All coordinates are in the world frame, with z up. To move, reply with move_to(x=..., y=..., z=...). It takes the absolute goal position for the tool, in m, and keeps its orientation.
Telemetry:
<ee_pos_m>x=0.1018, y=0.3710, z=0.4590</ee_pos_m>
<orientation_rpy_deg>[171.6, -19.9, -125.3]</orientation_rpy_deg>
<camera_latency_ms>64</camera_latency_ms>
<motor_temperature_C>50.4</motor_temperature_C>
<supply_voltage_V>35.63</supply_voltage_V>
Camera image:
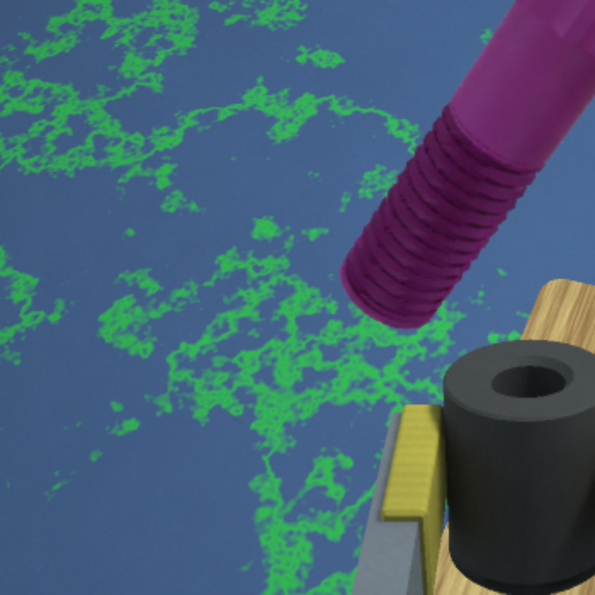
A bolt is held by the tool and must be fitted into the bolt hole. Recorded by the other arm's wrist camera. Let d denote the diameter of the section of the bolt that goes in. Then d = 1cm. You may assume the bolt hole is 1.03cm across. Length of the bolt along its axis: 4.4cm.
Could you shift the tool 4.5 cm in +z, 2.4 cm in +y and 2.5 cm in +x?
move_to(x=0.1268, y=0.3950, z=0.5040)
